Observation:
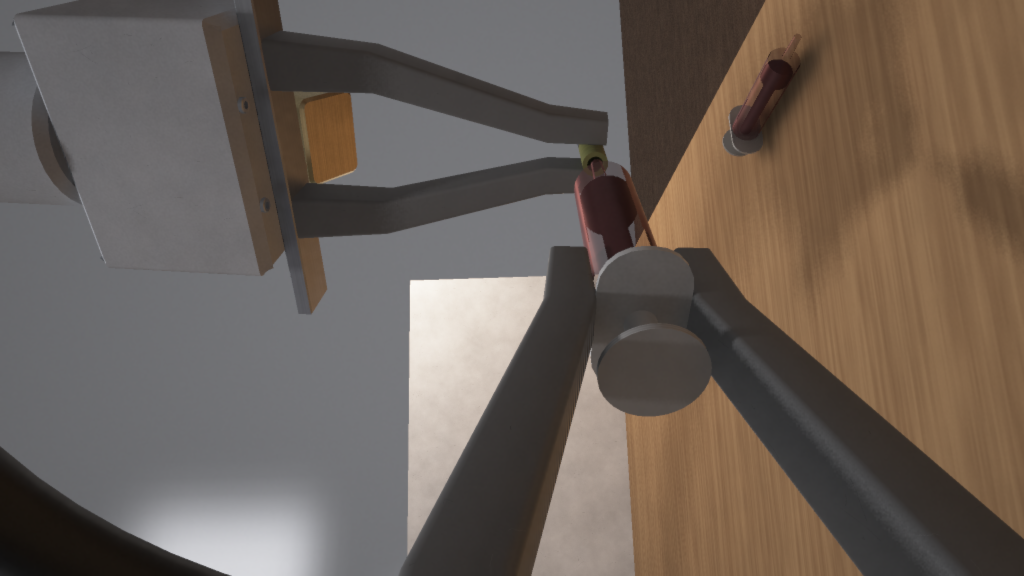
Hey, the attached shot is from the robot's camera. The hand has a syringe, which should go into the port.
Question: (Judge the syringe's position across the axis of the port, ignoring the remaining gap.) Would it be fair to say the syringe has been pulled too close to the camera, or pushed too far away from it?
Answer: pulled

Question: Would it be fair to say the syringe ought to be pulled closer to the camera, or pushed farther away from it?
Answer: pushed
